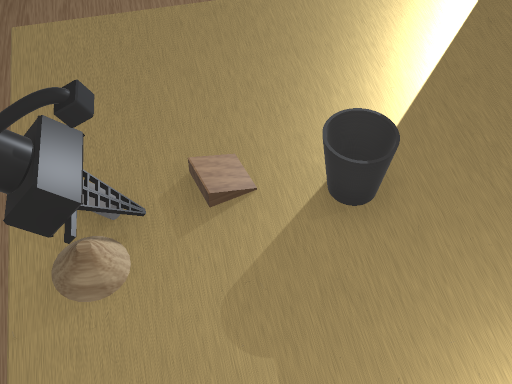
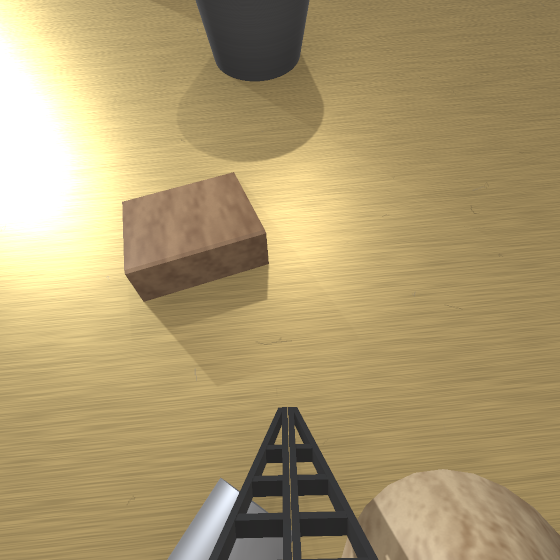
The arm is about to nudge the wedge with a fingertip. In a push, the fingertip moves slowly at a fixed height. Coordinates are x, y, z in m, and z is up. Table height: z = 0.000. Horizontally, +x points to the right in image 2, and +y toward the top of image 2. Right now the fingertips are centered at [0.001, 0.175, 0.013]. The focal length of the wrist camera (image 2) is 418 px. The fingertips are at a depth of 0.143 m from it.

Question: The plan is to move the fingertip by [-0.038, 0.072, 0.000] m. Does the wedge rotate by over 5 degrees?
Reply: No.

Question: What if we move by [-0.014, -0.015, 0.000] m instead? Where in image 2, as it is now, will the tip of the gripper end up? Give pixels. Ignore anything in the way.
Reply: [245, 462]

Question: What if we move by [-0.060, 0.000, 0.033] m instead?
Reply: [70, 387]
